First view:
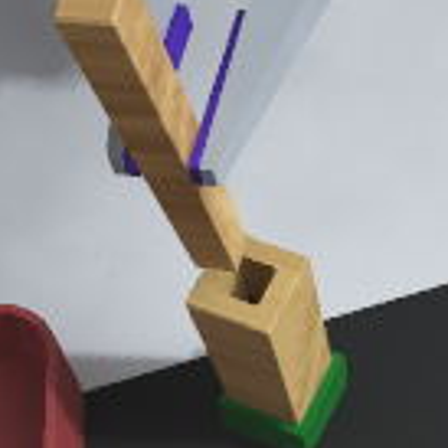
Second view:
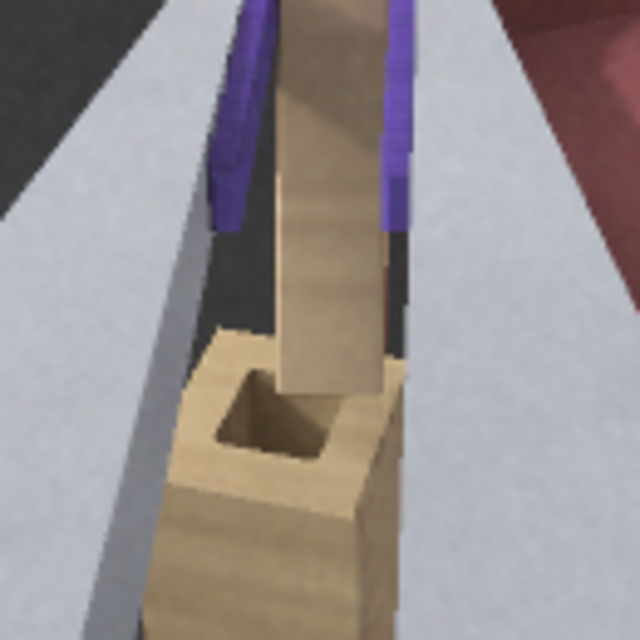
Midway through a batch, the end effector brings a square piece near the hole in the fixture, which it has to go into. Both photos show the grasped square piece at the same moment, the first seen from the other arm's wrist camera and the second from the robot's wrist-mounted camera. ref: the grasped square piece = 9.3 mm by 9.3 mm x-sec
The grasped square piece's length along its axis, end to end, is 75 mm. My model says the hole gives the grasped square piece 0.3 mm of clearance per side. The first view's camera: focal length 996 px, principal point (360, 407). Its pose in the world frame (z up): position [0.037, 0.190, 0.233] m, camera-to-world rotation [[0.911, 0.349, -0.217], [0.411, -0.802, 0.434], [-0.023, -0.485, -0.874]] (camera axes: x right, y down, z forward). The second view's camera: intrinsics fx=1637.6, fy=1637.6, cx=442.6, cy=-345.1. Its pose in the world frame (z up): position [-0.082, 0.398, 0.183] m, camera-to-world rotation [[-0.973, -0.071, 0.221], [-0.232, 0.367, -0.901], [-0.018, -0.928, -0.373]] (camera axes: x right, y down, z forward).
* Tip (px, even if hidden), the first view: (221, 250)
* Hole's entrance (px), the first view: (247, 279)
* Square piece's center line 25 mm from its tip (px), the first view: (189, 186)
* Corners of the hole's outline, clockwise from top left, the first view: (236, 253), (278, 268), (257, 306), (215, 291)
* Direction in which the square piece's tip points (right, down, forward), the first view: [0.10, 0.31, 0.94]
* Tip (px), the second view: (331, 367)
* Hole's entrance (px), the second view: (282, 413)
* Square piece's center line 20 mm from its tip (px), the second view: (335, 157)
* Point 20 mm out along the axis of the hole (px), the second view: (277, 221)
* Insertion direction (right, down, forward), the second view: [-0.01, 0.96, 0.27]
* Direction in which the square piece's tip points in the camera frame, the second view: [-0.03, 0.98, 0.18]
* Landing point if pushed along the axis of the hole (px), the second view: (332, 431)
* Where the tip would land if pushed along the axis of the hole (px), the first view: (227, 267)
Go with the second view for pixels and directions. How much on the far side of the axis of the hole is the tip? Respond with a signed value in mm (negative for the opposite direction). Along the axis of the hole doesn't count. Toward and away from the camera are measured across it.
-3
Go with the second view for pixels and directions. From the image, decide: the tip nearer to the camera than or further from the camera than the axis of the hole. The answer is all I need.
Nearer
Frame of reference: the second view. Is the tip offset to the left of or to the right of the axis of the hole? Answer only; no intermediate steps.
Right
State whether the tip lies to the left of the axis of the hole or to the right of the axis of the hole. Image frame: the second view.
Right
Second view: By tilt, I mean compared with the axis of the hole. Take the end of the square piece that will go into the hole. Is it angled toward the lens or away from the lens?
Toward the lens
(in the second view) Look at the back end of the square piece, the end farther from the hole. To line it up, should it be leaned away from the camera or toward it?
Toward it
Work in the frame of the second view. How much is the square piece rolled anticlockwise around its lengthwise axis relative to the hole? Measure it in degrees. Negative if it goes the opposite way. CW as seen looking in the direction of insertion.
13
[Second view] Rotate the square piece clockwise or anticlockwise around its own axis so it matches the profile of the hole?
Clockwise
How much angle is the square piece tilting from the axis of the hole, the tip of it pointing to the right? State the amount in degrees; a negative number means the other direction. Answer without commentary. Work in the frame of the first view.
4
